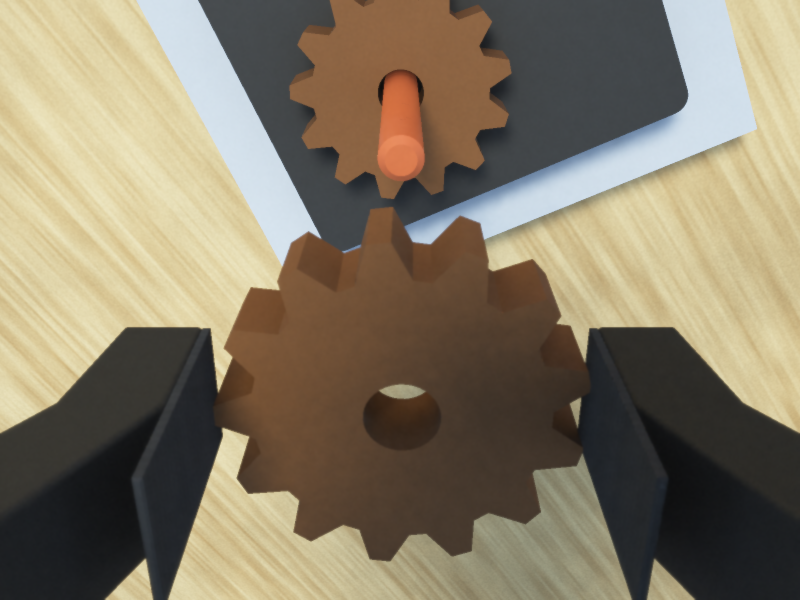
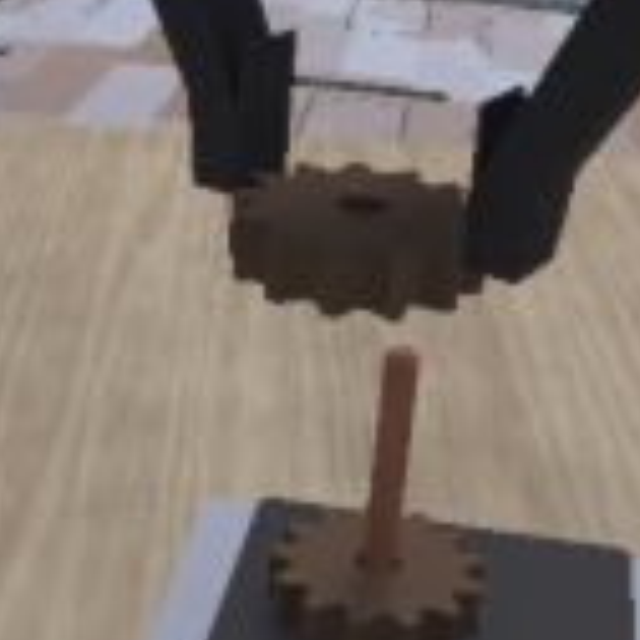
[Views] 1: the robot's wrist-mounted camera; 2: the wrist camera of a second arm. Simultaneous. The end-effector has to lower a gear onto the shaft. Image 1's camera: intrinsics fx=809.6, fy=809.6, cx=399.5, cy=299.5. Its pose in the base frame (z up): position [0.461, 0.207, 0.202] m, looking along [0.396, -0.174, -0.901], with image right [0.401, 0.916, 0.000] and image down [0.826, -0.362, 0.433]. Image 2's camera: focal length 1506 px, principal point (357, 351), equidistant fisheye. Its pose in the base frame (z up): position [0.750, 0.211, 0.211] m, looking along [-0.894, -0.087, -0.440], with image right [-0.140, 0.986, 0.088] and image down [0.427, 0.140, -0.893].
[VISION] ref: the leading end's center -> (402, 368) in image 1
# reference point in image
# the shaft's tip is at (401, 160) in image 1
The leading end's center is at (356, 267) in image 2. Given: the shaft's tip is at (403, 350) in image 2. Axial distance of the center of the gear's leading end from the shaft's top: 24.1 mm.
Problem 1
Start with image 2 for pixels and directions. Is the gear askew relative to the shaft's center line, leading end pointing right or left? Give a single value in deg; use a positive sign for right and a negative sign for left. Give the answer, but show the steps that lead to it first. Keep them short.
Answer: Leading end at (356, 267)
10 mm back along its center line: (361, 213)
If it were straight, that would be at (362, 213)
The difference has a component of 0.6 px left
At about 5.84 px/mm, that's 0.6 / 5.84 = 0.1 mm
Its rear end leans asin(0.1 / 10) = 1° that way, so its leading end points right
Final answer: 1
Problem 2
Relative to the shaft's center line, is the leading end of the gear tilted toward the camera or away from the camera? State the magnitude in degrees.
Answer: 0 degrees
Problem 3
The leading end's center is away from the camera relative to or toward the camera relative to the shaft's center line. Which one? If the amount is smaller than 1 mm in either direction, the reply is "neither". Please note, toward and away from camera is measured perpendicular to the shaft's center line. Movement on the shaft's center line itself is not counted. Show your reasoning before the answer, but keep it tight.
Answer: Image 2: leading end at (356, 267), shaft at (403, 350)
Image 1: leading end at (402, 368), shaft at (401, 160)
Let g be the gap along the axis, d the offset away from image 2's camera, and s the offset to the right in image 2
s ≈ -10.0 mm
In image 2 it looks 13.4 mm out along the axis: 0.9 g + 0.44 d + 0.01 s = 13.4
In image 1 it looks 27.1 mm out along the axis: 0.27 g - 0.85 d - 0.45 s = 27.1
Solving: g = 24.2 mm, d = -18.9 mm
Final answer: Toward
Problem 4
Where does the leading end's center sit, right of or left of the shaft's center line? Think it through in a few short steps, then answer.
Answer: Leading end at (356, 267), shaft at (403, 350)
Gap along the axis ≈ 24.1 mm
Pushed straight on, it lands at (345, 389)
Its miss has a component of 53.5 px left
Scale that way ≈ 5.37 px/mm
Offset = 53.5 / 5.37 = 10.0 mm
Final answer: Left
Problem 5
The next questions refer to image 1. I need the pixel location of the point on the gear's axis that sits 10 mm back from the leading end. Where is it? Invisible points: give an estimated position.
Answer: (402, 410)
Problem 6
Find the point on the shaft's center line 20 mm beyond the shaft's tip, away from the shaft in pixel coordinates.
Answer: (401, 204)
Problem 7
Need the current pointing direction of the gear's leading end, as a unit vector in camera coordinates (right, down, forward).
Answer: [0.01, -0.43, 0.90]
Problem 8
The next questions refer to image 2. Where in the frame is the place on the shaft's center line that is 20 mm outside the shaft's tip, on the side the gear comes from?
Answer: (413, 254)
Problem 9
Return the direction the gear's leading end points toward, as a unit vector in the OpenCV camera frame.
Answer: [-0.08, 0.90, 0.44]
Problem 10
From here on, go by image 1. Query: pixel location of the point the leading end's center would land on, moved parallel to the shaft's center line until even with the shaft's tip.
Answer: (402, 291)
